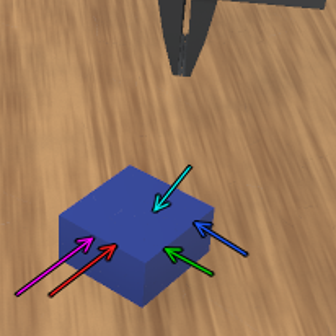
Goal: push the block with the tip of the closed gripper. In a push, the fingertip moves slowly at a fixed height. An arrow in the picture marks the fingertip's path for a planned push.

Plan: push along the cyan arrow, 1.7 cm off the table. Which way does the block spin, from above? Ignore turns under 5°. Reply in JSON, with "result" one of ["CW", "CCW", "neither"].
{"result": "neither"}
